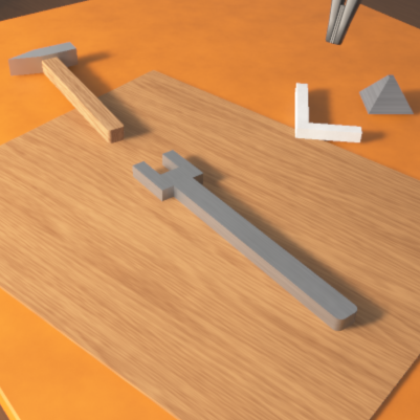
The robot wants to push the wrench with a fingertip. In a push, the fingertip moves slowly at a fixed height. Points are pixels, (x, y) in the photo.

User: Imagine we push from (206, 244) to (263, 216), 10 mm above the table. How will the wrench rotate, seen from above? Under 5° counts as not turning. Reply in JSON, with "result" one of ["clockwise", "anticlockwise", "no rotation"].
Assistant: {"result": "anticlockwise"}
